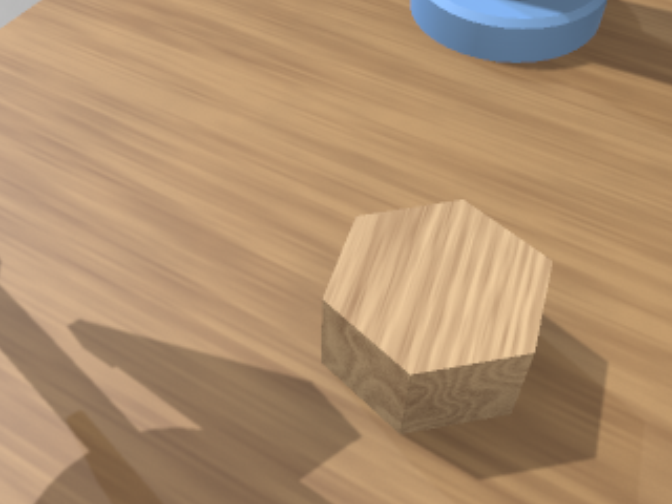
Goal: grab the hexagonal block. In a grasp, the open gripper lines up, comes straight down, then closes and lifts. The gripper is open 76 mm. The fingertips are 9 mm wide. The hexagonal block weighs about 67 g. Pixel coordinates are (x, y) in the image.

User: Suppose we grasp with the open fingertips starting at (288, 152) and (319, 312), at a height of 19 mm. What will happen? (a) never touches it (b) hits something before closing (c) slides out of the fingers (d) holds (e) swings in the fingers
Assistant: b
